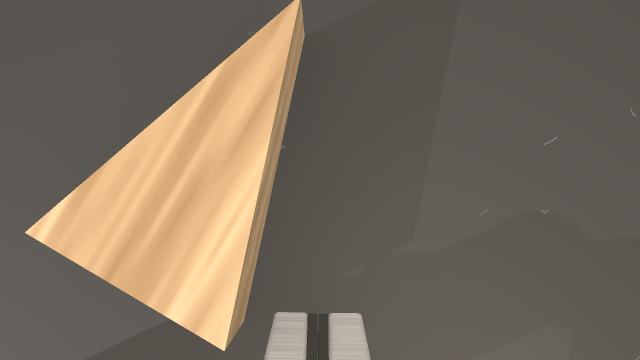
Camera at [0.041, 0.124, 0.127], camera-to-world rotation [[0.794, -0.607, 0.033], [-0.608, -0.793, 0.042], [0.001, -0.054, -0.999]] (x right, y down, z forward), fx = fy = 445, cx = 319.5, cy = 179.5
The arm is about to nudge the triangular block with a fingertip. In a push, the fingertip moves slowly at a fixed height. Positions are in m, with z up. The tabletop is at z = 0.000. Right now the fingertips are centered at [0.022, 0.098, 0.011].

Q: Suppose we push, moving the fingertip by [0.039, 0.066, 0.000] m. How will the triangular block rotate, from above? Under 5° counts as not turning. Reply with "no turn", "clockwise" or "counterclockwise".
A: counterclockwise
